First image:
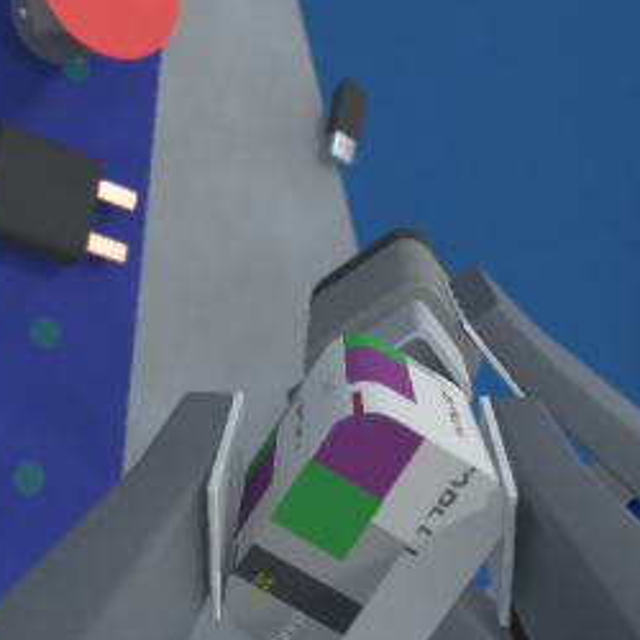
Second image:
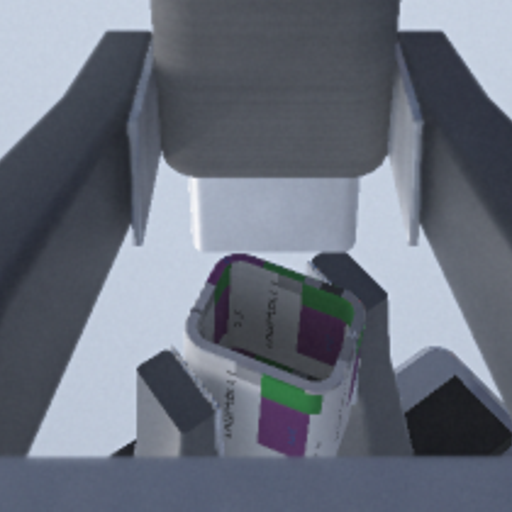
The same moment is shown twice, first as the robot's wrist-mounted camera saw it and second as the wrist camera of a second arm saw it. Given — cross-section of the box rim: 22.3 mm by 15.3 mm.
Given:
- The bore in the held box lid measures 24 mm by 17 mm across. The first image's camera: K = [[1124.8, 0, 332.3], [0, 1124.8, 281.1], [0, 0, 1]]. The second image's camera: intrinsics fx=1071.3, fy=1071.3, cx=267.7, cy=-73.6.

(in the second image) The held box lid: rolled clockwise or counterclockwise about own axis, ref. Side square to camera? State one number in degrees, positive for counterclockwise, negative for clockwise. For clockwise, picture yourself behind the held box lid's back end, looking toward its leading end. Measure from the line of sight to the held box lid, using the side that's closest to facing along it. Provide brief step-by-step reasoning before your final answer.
Across its leading end, its midline runs from (200, 289) to (354, 348)
Square to the camera, that would run from (193, 310) to (359, 327)
So it's rolled about 17° counterclockwise
Final answer: 17
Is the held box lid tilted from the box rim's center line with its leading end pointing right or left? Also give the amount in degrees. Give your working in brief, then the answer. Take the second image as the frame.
Leading end at (276, 318)
30 mm back along its center line: (267, 417)
If it were straight, that would be at (275, 420)
The difference has a component of 8.2 px left
At about 5.42 px/mm, that's 8.2 / 5.42 = 1.5 mm
Its back end leans asin(1.5 / 30) = 3° that way, so its leading end points right
Final answer: right, 3 deg
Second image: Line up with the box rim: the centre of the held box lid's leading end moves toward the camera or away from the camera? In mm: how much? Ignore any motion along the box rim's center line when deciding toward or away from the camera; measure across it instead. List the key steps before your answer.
The second image: leading end at (276, 318), box rim at (273, 208)
The first image: leading end at (356, 449), box rim at (395, 398)
Let g be the gap along the axis, d the offset away from the second image's camera, and s the offset to the right in the second image
s ≈ 0.4 mm
In the second image it looks 18.0 mm out along the axis: 0.66 g - 0.75 d = 18.0
In the first image it looks -5.6 mm across the axis (right is positive): -0.51 d - 0.86 s = -5.6
Solving: g = 39.0 mm, d = 10.3 mm
Final answer: toward, 10.3 mm
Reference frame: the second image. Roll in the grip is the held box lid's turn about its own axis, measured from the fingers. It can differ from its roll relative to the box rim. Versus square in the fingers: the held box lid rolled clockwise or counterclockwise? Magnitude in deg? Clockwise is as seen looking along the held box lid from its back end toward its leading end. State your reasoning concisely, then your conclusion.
Across its leading end, its midline runs from (200, 289) to (354, 348)
Square in the fingers, that would run from (229, 261) to (328, 381)
So it's rolled about 32° clockwise
Final answer: clockwise, 32 deg
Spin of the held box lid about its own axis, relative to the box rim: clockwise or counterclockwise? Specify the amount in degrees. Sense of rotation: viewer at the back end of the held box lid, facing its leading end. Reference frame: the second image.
counterclockwise, 22 deg
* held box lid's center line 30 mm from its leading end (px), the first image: (365, 555)
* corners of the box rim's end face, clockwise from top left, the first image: (312, 400), (424, 324), (478, 397), (366, 470)
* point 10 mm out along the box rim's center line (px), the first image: (397, 422)
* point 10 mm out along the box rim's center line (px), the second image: (273, 255)
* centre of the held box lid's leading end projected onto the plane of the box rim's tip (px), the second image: (277, 154)
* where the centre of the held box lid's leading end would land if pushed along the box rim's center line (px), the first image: (355, 351)
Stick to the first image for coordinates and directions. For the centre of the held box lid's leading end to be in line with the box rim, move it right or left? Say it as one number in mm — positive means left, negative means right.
-6.0
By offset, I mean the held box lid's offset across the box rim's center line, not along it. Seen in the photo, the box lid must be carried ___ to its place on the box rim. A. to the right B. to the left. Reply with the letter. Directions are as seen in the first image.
A
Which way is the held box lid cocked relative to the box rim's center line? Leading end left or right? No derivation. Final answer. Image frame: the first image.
left
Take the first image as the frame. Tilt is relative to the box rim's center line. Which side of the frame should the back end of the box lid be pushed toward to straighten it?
Left
